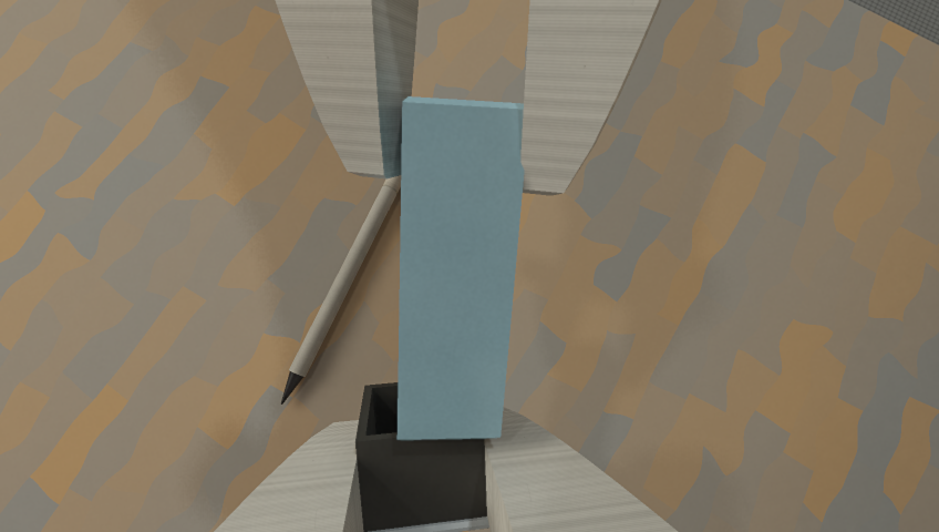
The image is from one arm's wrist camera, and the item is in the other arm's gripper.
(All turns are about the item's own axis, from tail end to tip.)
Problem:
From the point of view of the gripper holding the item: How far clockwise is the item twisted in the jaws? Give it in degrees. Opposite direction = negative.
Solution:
-23

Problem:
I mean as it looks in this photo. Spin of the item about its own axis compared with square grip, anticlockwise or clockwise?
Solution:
anticlockwise

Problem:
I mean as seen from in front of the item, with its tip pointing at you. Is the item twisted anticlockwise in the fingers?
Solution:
no
